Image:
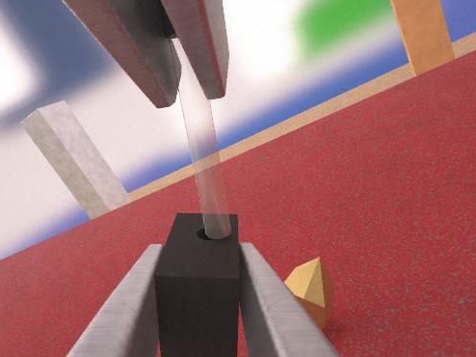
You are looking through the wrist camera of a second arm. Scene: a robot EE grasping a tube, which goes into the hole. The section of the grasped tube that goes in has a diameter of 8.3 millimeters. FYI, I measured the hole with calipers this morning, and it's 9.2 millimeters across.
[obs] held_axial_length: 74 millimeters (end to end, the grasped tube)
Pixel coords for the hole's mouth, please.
(210, 233)
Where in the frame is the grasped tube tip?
(218, 233)
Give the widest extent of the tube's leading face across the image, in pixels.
23
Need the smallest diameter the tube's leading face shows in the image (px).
10
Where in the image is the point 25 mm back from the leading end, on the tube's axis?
(205, 160)
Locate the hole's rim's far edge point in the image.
(210, 227)
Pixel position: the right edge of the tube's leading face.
(229, 232)
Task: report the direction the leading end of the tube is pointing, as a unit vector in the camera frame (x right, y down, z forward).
[0.17, 0.92, 0.34]
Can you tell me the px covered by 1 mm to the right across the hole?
3.0
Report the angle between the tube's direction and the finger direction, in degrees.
38
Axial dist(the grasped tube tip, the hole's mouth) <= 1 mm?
yes
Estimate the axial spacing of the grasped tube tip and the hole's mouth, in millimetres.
0.8
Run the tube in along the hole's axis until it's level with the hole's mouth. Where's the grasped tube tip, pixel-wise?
(218, 235)
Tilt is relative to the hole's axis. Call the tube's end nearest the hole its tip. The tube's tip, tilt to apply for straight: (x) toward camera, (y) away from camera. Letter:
y
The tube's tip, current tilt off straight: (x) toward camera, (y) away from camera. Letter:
x
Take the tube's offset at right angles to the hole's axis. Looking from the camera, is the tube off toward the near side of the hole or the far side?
Near side
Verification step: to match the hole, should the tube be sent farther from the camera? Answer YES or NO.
YES
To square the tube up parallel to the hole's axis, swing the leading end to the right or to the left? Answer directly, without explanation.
left
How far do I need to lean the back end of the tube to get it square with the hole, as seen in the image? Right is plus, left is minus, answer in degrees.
9°
